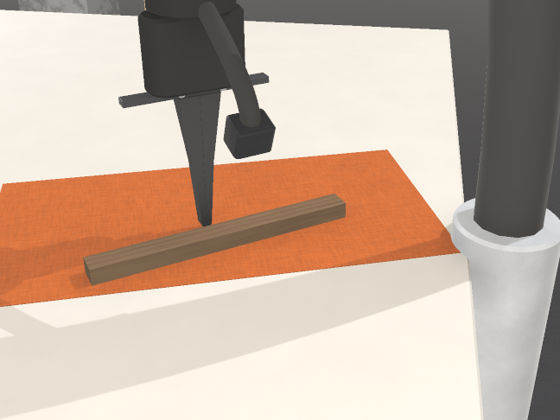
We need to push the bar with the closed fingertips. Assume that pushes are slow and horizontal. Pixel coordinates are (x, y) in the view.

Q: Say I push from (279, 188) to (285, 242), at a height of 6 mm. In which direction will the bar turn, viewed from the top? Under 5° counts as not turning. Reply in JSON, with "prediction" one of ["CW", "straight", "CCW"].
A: {"prediction": "CW"}
